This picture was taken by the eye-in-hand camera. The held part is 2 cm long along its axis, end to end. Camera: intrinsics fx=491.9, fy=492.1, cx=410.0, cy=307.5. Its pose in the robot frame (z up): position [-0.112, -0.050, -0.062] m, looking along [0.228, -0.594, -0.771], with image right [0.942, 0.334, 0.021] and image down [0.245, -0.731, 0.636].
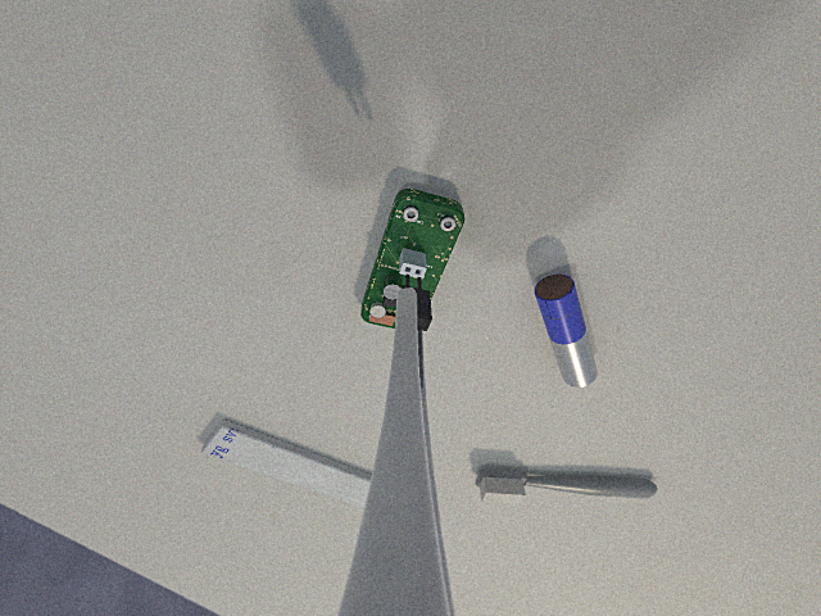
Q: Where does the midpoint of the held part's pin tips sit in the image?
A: (413, 276)
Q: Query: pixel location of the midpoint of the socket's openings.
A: (413, 270)
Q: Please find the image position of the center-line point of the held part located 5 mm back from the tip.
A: (413, 287)
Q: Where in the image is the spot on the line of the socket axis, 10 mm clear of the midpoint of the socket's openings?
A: (413, 289)
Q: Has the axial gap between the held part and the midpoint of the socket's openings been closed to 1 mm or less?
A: No
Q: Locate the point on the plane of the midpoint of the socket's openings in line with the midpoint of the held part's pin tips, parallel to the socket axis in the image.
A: (411, 249)
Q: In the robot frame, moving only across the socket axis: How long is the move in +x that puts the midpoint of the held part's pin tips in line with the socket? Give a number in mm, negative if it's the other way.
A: 3.2
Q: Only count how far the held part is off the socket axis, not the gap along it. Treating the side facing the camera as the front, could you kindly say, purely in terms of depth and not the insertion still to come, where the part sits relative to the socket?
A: In front of it
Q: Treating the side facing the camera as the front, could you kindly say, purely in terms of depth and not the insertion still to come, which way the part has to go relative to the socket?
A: Toward the back
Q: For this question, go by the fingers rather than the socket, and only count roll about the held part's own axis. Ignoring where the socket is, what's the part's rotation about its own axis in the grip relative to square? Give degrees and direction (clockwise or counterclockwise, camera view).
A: 26° clockwise
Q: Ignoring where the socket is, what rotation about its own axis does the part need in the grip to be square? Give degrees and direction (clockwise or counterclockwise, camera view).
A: 26° counterclockwise
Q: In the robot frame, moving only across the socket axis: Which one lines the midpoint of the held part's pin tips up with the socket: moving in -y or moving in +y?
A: -y
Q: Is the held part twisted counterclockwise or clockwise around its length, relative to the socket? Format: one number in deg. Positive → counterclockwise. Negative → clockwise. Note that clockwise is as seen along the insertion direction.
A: 0
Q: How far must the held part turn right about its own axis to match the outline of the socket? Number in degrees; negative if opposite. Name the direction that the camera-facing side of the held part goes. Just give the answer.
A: 0
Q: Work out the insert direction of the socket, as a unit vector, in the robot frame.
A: [0.00, 0.00, -1.00]
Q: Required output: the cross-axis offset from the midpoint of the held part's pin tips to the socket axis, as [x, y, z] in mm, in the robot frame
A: [3.2, -7.7, 0.0]
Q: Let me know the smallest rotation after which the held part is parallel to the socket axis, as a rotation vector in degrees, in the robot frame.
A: [0, 0, 0]
